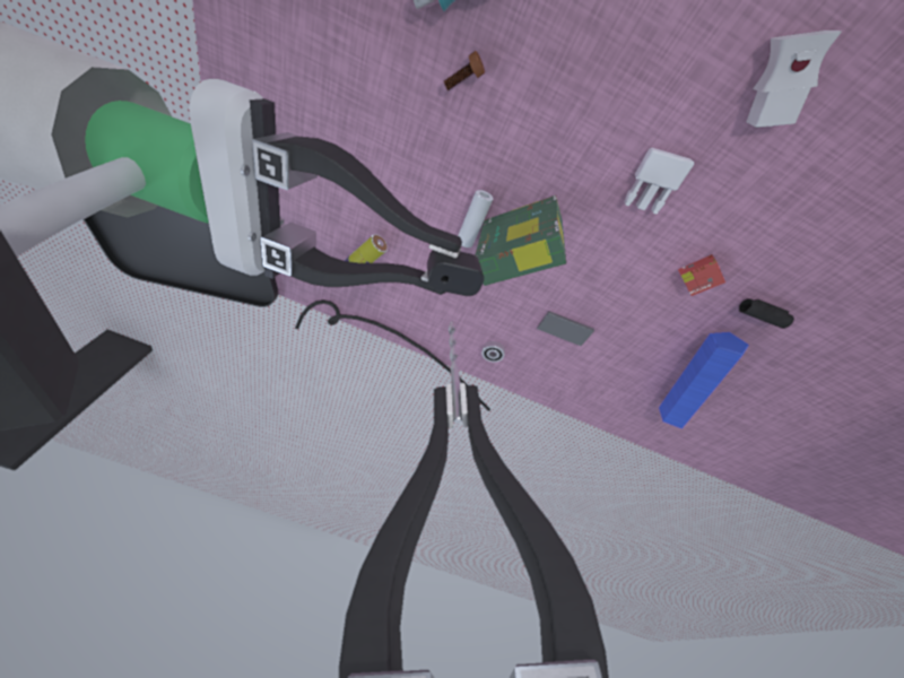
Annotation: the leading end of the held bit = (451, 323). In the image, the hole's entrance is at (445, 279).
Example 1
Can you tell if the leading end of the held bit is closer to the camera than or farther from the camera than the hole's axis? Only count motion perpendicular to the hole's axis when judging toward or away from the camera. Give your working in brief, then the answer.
Leading end at (451, 323), hole at (445, 279)
Gap along the axis ≈ 12.7 mm
Pushed straight in, it lands at (449, 308)
Its miss has a component of 29.2 px farther from the camera
Scale that way ≈ 1.61 px/mm
Offset = 29.2 / 1.61 = 18.1 mm
Answer: farther

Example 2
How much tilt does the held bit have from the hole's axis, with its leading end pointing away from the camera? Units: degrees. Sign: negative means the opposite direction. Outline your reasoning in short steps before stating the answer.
Leading end at (451, 323)
50 mm back along its center line: (456, 404)
If it were straight, that would be at (463, 405)
The difference has a component of 1.8 px closer to the camera
At about 1.53 px/mm, that's 1.8 / 1.53 = 1.2 mm
Its tail end leans asin(1.2 / 50) = 1° that way, so its leading end points farther from the camera
Answer: +1

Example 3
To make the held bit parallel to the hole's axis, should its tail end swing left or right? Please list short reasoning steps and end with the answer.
Leading end at (451, 323)
50 mm back along its center line: (456, 404)
If it were straight, that would be at (463, 405)
The difference has a component of 6.9 px left
At about 2.53 px/mm, that's 6.9 / 2.53 = 2.7 mm
Its tail end leans asin(2.7 / 50) = 3° that way, so its leading end points right
Answer: right

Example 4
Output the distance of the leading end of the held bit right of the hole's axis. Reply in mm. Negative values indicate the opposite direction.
0.0
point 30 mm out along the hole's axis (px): (450, 317)
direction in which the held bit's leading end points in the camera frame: [-0.04, -0.67, 0.75]
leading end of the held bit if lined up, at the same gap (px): (447, 294)
